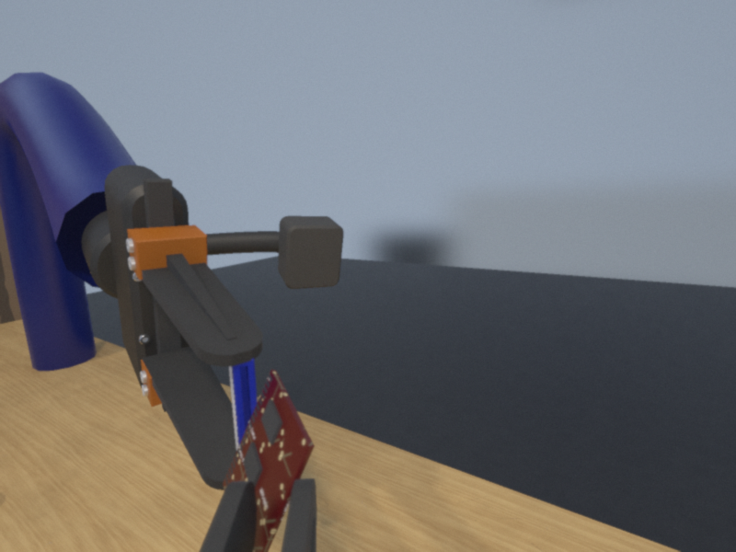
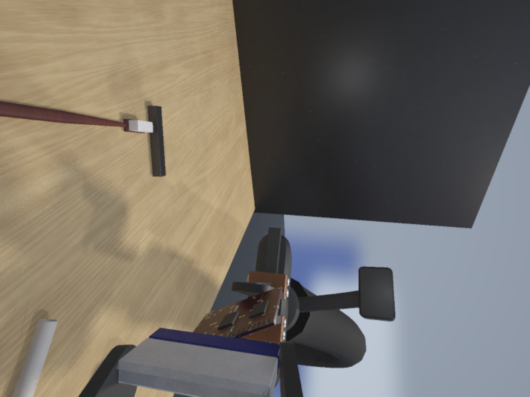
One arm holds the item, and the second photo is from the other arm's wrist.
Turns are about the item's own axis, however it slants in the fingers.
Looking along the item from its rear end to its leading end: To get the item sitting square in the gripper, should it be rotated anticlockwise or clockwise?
anticlockwise
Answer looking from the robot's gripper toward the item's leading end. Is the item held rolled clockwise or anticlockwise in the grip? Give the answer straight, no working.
clockwise
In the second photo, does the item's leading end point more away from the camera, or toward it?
toward
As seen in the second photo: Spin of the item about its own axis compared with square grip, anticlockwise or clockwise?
anticlockwise
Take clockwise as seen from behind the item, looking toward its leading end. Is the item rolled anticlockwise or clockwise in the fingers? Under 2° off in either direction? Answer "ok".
clockwise
